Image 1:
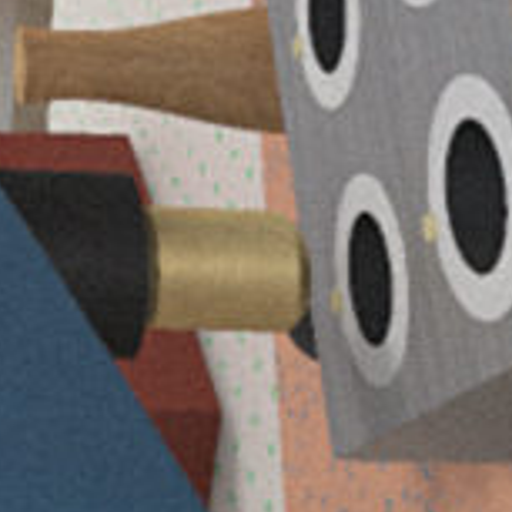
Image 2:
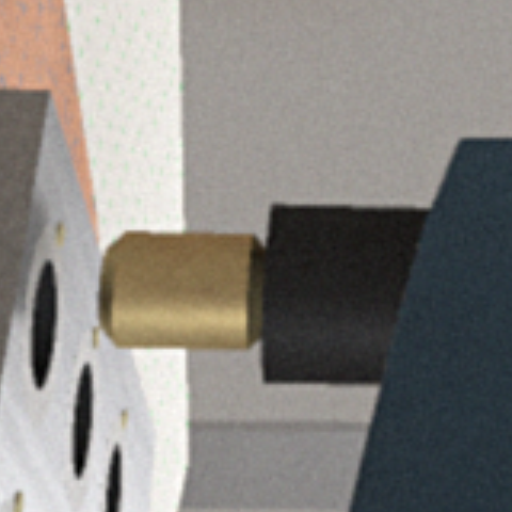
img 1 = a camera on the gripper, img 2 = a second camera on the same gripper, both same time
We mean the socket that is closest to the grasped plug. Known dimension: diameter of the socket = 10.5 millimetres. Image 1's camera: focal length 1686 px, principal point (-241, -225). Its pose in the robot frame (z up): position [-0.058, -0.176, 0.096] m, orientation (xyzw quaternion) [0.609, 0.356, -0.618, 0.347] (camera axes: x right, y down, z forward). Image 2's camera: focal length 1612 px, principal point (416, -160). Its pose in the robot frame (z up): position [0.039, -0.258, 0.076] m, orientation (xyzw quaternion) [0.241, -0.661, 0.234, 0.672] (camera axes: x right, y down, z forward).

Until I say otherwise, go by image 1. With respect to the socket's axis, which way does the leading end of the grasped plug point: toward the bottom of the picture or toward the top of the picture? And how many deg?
1 degree down

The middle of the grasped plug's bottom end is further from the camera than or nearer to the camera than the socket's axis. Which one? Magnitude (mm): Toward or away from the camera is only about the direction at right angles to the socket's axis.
4.0 mm further

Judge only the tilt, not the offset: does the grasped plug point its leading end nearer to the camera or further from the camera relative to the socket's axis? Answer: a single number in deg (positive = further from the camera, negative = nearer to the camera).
0

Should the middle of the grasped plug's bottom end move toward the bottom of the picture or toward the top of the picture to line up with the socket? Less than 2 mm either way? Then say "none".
none
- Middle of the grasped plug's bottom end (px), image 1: (298, 272)
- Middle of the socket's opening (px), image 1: (369, 278)
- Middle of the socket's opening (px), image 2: (44, 324)
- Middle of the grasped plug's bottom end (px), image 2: (104, 288)
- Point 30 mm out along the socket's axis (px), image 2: (402, 328)
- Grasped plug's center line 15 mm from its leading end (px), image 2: (279, 292)
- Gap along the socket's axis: 4.4 mm
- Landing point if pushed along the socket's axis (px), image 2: (53, 287)
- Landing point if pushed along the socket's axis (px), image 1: (352, 273)
